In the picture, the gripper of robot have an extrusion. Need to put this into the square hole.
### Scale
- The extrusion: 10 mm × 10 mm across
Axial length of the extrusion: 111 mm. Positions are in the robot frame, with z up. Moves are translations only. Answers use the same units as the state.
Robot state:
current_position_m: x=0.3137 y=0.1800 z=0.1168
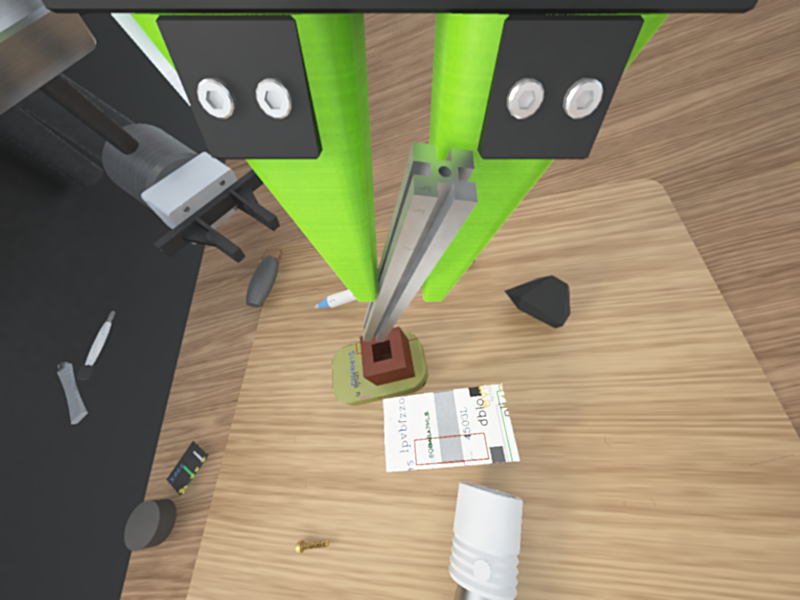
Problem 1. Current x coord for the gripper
0.3137
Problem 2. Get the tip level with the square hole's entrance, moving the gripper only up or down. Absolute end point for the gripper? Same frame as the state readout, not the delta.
x=0.3137 y=0.1800 z=0.0894
